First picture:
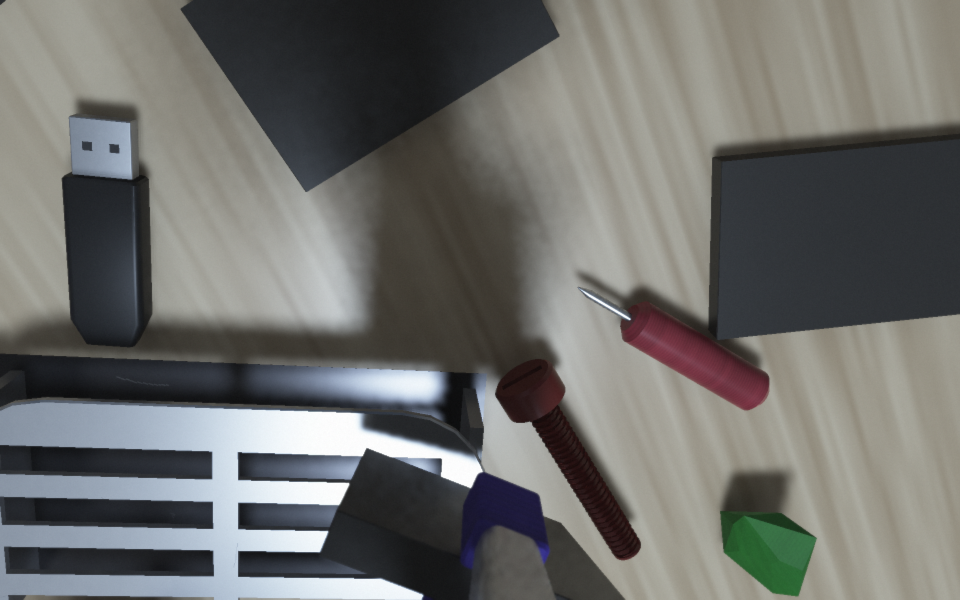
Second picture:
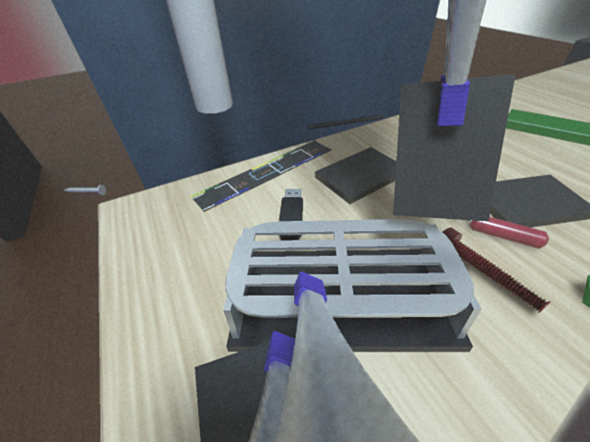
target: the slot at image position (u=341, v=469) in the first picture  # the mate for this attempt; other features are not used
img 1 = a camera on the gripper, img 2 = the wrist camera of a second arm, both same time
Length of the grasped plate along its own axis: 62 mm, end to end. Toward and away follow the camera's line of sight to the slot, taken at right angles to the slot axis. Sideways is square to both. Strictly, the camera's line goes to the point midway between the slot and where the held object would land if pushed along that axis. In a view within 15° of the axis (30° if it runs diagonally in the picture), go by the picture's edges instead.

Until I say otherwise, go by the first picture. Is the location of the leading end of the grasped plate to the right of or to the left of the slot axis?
right
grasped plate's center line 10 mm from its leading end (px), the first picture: (461, 509)
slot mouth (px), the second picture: (385, 234)
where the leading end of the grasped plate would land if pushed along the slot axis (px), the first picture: (455, 472)
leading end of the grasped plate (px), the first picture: (458, 499)
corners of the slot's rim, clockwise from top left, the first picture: (237, 452), (442, 458), (440, 485), (237, 480)
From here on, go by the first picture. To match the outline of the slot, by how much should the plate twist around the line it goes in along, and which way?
Anticlockwise, 19°.
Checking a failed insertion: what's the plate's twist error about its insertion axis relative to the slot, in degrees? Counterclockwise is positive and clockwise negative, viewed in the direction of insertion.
-19°
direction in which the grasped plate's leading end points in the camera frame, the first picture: [-0.08, 0.06, 0.99]
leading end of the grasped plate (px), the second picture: (437, 216)
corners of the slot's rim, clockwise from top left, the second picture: (343, 231), (424, 230), (428, 238), (344, 239)
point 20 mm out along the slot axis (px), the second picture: (391, 204)
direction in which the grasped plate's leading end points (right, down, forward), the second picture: [0.06, 0.94, 0.35]
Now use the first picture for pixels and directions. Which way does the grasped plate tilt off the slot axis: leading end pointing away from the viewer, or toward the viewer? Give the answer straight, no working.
away
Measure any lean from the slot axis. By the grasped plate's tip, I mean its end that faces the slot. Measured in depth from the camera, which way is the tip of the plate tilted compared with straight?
Away from the camera
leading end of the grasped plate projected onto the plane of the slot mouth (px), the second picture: (432, 233)
